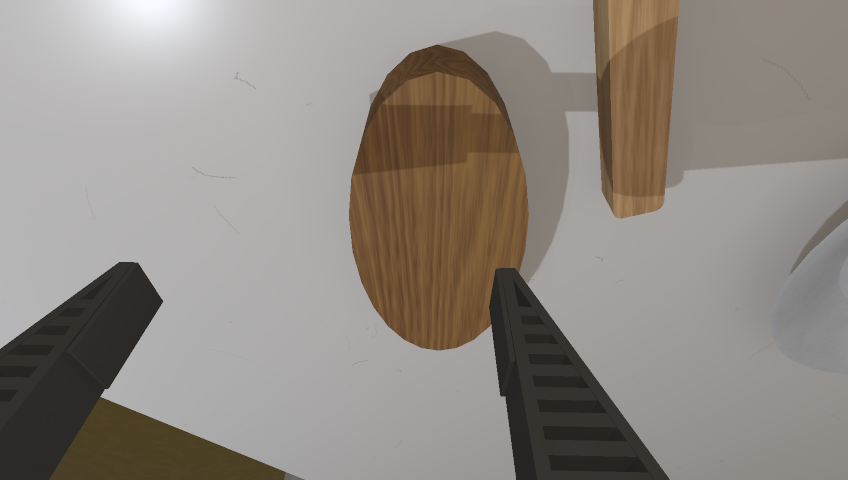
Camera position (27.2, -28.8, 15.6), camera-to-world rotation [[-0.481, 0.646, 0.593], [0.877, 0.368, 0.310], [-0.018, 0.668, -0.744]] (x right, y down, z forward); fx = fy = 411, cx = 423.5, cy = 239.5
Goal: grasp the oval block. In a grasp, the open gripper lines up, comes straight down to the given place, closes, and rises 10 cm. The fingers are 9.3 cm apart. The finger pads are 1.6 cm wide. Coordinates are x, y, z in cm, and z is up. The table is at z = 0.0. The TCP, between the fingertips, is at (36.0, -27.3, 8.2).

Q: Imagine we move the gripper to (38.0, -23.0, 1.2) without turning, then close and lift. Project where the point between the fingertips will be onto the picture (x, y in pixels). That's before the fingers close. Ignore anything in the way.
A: (427, 229)

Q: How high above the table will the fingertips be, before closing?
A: 1.2 cm

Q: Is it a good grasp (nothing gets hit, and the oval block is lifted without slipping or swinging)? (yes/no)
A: yes

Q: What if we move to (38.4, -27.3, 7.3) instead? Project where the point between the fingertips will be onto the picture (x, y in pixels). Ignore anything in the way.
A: (302, 307)

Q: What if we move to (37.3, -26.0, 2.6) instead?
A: (368, 209)

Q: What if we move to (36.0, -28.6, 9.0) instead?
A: (263, 290)

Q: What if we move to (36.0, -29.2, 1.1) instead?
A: (310, 131)
